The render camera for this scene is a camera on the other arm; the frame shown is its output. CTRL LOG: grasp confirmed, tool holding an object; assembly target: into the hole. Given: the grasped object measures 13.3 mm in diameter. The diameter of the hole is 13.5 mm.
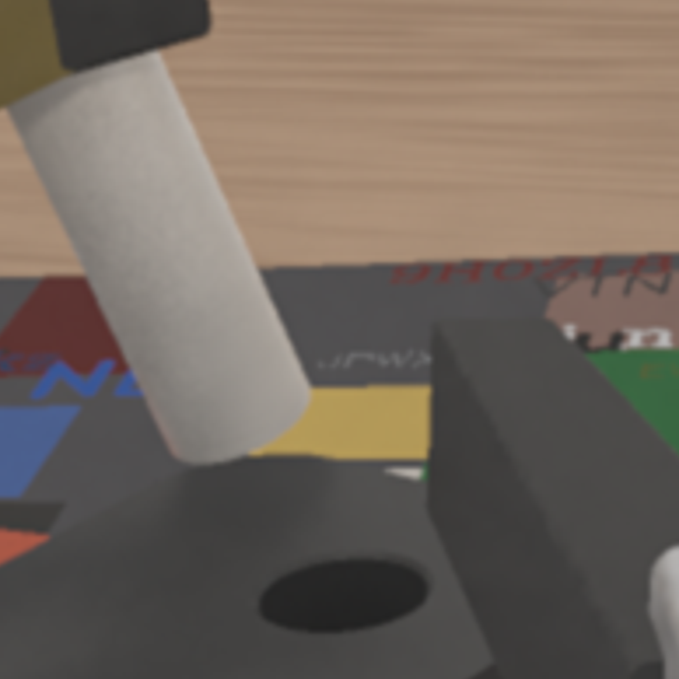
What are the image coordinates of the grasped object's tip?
(239,417)
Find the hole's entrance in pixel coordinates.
(342,590)
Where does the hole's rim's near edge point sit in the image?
(348,629)
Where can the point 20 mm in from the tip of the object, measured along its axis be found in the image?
(150,226)
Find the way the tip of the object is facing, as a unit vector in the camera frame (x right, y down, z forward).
[0.40, 0.81, 0.43]
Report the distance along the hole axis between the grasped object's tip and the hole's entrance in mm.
5.2 mm
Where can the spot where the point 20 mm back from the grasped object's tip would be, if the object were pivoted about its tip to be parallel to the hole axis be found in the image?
(210,200)
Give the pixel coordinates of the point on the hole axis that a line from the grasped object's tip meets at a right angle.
(335,531)
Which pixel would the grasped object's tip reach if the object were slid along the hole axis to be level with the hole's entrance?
(246,471)
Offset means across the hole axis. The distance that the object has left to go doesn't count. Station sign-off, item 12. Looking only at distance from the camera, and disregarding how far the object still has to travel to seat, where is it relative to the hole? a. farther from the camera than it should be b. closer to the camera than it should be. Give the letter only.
a
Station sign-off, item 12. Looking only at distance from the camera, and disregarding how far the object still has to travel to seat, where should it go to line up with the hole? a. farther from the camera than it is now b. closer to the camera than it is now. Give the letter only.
b
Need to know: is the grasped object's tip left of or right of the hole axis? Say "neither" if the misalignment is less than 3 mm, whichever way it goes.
left
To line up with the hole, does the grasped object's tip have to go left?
no
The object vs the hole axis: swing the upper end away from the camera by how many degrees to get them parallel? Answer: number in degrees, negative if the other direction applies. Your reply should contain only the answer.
7.0
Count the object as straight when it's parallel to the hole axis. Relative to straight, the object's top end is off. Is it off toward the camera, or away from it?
toward
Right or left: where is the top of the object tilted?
left
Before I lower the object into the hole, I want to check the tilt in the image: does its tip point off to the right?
Yes
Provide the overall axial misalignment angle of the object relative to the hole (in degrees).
16.8°
